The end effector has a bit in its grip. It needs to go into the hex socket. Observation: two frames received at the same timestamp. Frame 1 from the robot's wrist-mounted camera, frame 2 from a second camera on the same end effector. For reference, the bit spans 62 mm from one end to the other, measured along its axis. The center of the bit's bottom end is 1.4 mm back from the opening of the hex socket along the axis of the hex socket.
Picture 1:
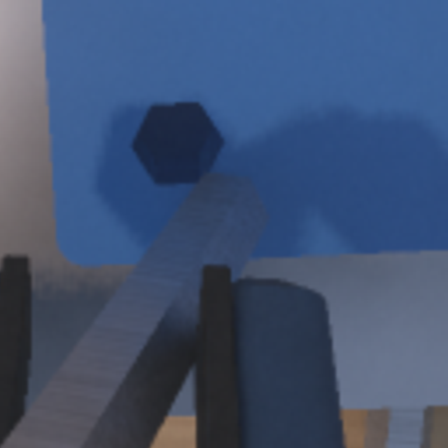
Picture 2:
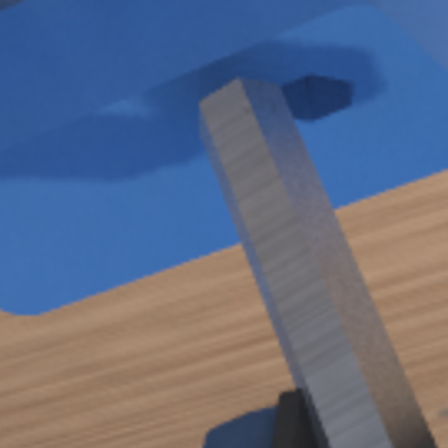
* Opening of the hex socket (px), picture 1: (177, 143)
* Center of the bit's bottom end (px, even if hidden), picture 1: (226, 210)
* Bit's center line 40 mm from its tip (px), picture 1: (102, 407)
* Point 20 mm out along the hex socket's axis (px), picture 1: (186, 207)
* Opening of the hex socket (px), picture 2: (310, 98)
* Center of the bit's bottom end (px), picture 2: (236, 103)
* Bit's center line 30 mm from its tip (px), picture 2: (362, 411)
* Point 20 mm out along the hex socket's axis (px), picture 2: (340, 311)
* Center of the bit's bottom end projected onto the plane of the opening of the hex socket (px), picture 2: (235, 89)
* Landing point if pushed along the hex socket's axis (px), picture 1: (225, 205)
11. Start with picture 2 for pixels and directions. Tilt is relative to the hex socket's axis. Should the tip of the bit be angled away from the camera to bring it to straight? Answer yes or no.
no
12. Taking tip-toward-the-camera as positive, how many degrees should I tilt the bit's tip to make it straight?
8 degrees
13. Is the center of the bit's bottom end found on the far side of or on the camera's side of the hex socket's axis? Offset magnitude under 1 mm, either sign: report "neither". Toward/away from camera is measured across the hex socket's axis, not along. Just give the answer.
Camera's side
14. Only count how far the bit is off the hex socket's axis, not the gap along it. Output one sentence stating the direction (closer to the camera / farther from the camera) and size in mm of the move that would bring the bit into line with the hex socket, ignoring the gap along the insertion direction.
Move it 3 mm farther from the camera.
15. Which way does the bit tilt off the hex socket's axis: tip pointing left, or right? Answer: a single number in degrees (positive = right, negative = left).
-13
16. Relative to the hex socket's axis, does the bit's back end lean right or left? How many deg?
Right, 13 deg
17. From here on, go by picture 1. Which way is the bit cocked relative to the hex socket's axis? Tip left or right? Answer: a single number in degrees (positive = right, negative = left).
15
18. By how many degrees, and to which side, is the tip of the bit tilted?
15° to the right
